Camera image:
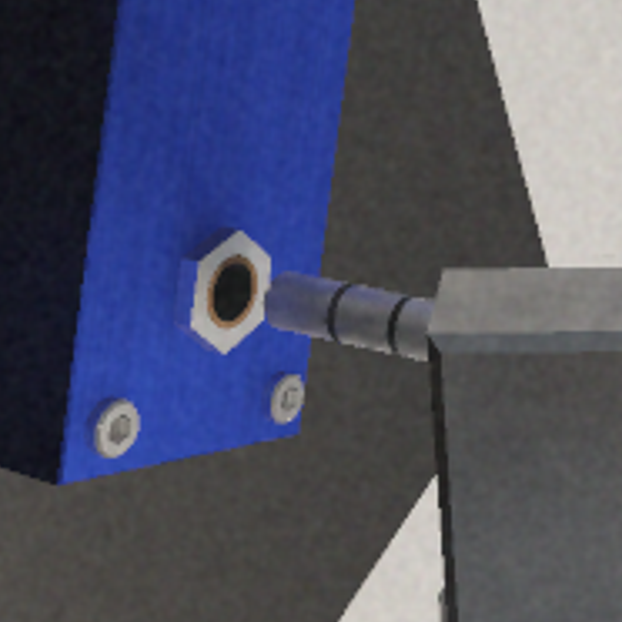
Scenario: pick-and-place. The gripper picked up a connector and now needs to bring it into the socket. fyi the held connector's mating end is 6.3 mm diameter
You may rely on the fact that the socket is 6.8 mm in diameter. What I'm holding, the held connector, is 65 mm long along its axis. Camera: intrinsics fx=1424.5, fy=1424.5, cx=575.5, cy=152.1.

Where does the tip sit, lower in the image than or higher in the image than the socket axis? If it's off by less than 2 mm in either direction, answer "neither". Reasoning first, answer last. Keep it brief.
Tip at (275, 298), socket at (232, 291)
Gap along the axis ≈ 5.6 mm
Pushed straight in, it lands at (236, 289)
Its miss has a component of 3.2 px toward the top of the picture
Scale that way ≈ 9.01 px/mm
Offset = 3.2 / 9.01 = 0.4 mm
=> neither

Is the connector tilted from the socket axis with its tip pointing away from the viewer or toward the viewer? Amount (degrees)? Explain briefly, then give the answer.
If it were straight, the connector would be seen about 53° from end-on
It's seen about 55° from end-on
Its rear end leans 55 - 53 = 2° away from the viewer, so its tip points toward the viewer
=> Toward, 2°

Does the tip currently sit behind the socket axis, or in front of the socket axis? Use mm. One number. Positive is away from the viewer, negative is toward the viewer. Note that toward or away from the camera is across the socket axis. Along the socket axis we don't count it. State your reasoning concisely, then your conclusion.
Tip at (275, 298), socket at (232, 291)
Gap along the axis ≈ 5.6 mm
Pushed straight in, it lands at (236, 289)
Its miss has a component of 3.1 px away from the viewer
Scale that way ≈ 5.74 px/mm
Offset = 3.1 / 5.74 = 0.5 mm
=> +0.5

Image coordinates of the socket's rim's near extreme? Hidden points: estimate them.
(213, 287)

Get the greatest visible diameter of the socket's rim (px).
61 px

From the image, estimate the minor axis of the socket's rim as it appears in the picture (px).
39 px

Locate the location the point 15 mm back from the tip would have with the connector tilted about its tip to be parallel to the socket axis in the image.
(387, 322)
